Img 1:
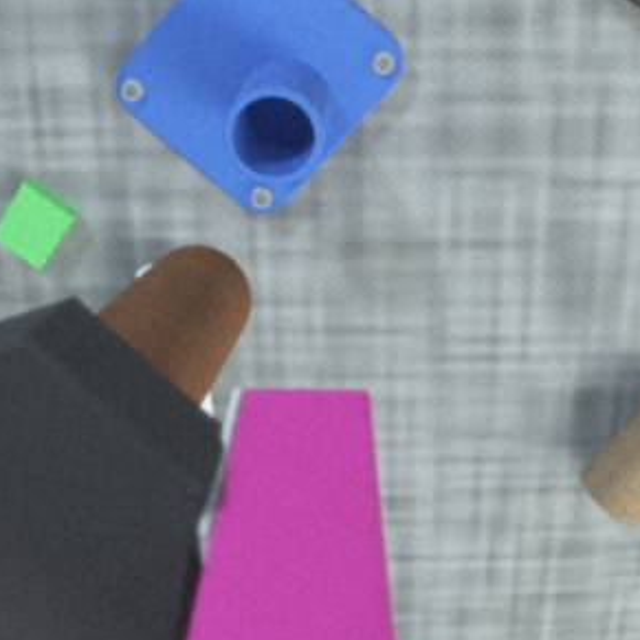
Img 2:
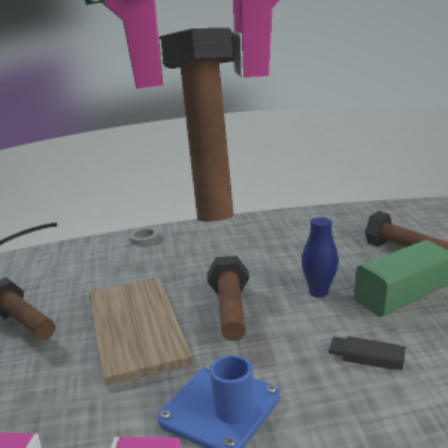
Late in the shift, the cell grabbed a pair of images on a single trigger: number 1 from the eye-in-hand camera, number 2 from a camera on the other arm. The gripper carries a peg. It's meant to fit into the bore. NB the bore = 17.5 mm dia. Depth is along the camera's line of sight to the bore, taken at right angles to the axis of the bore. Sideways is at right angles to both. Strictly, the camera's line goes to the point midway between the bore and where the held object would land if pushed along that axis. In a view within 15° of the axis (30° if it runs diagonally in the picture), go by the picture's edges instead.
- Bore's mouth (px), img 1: (273, 136)
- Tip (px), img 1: (197, 298)
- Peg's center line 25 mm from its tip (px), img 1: (156, 349)
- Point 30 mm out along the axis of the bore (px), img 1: (254, 182)
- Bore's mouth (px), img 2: (231, 368)
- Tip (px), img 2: (215, 217)
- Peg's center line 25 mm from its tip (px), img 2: (209, 156)
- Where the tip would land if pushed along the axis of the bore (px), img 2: (228, 368)
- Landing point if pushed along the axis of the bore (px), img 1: (265, 137)
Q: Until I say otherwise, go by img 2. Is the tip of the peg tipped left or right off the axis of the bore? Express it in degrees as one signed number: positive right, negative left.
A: +1
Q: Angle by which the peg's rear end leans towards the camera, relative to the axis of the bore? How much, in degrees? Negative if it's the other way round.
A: -11
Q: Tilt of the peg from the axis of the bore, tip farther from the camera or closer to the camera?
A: Closer
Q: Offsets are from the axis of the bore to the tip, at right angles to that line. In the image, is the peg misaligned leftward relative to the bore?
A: Yes
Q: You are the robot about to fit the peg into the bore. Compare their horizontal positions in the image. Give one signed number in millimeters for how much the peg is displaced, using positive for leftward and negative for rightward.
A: +1.5 mm
